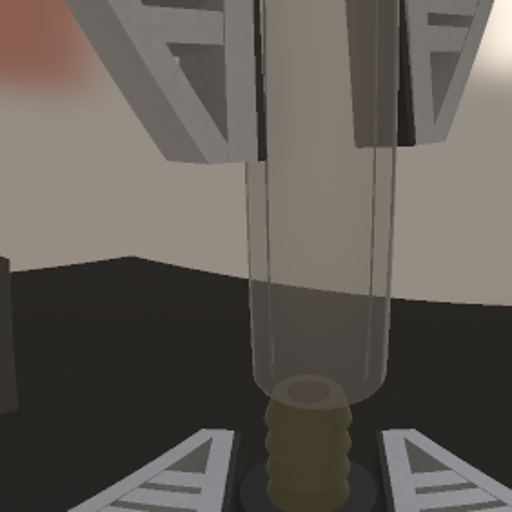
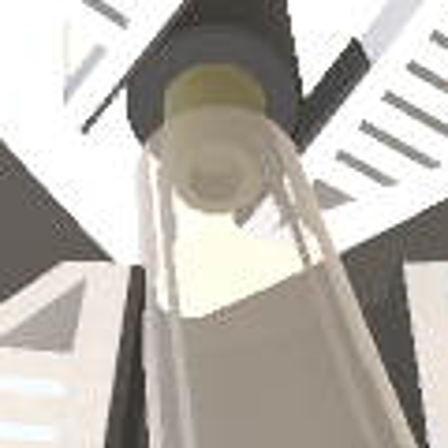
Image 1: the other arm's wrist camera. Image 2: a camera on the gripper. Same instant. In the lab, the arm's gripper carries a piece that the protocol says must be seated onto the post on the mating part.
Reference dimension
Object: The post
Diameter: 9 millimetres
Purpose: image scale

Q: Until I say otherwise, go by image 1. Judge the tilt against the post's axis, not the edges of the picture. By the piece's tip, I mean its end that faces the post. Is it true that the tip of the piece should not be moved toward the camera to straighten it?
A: No
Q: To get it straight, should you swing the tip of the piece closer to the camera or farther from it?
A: closer
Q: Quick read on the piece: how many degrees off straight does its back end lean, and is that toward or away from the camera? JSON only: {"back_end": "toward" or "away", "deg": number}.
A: {"back_end": "toward", "deg": 6.4}
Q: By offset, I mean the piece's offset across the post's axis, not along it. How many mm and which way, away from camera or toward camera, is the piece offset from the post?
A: 1.7 mm toward the camera.
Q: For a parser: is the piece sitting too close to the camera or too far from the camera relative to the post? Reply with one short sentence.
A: It is too close to the camera.
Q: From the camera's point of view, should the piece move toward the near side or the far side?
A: Toward the far side.
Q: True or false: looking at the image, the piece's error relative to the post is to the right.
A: True
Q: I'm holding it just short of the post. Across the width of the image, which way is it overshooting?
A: To the right.
